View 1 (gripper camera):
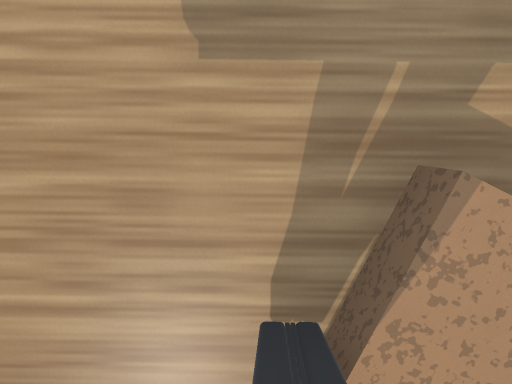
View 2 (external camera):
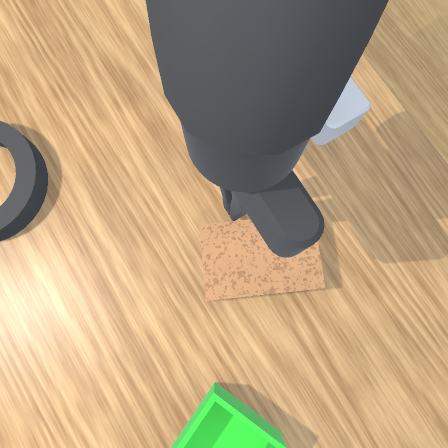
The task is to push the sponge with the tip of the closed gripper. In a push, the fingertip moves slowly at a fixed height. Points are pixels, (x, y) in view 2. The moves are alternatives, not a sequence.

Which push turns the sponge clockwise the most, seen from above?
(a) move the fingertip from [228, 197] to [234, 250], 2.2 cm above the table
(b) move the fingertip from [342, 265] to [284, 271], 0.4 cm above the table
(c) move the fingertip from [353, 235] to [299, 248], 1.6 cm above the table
(b)

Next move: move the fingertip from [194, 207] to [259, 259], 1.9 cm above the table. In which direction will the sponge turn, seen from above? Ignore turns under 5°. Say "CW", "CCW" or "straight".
CCW

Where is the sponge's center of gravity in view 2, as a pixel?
[259, 257]

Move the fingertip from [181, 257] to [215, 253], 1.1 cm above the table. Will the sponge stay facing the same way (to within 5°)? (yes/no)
yes

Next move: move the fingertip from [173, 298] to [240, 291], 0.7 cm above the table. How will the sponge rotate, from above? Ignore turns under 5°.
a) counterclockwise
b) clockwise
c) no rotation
a

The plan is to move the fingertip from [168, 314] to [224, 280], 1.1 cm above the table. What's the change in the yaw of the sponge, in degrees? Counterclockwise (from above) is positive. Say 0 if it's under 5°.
0

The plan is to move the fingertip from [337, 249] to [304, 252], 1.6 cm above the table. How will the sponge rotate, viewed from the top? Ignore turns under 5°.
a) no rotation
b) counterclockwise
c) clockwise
a

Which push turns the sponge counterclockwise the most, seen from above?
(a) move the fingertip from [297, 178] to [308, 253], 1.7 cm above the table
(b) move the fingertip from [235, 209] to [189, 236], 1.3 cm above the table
(b)

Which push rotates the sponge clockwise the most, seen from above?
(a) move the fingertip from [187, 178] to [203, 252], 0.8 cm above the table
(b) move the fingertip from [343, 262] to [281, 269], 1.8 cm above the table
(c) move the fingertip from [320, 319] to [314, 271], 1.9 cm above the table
(b)
